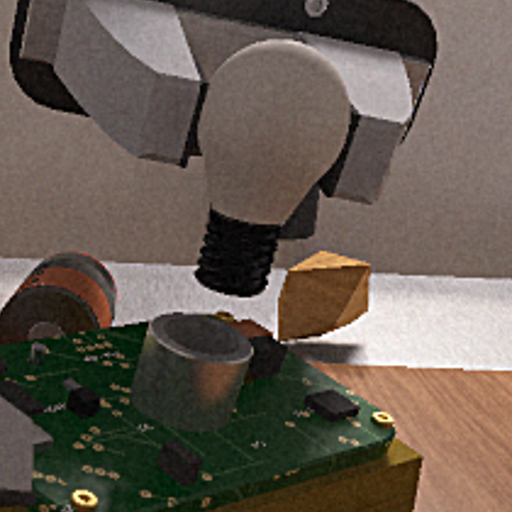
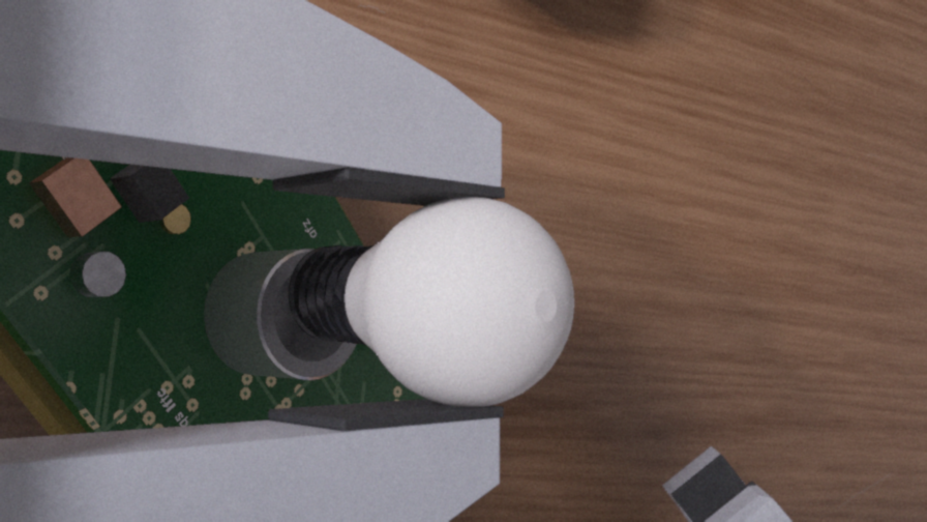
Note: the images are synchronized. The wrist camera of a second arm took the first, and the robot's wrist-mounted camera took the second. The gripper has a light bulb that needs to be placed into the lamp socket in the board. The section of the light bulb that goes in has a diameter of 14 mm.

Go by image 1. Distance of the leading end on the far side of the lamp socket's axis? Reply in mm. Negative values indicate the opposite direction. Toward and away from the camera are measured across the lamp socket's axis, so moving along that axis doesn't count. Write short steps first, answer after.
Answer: Image 1: leading end at (229, 283), lamp socket at (201, 336)
Image 2: leading end at (325, 292), lamp socket at (313, 314)
Let g be the gap along the axis, d the offset away from image 1's camera, and s the offset to the right in image 1
s ≈ 1.9 mm
In image 1 it looks 10.7 mm out along the axis: 0.92 g + 0.4 d = 10.7
In image 2 it looks 1.7 mm out along the axis: 0.6 g - 0.78 d + 0.18 s = 1.7
Solving: g = 9.3 mm, d = 5.4 mm
So: 5.4
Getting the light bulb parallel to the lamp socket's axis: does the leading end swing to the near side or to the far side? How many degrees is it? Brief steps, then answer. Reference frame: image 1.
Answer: If it were straight, the light bulb would be seen about 69° from end-on
It's seen about 71° from end-on
Its rear end leans 71 - 69 = 2° to the far side, so its leading end points to the near side
So: 2° to the far side
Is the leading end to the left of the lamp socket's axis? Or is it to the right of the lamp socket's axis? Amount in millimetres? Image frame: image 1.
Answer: 1.9 mm right
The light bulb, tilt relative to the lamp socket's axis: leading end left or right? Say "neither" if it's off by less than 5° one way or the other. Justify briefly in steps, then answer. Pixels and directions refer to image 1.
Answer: Leading end at (229, 283)
30 mm back along its center line: (272, 120)
If it were straight, that would be at (280, 123)
The difference has a component of 9.2 px left
At about 5.82 px/mm, that's 9.2 / 5.82 = 1.6 mm
Its rear end leans asin(1.6 / 30) = 3° that way, so its leading end points right
So: neither
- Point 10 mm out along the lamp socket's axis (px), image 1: (217, 287)
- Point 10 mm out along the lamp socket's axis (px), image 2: (355, 314)
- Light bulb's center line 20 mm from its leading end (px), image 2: (415, 298)
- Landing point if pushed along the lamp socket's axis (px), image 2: (287, 293)
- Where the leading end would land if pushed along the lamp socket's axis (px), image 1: (214, 328)
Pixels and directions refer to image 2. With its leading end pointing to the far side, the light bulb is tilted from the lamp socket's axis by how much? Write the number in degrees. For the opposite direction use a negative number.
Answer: 2
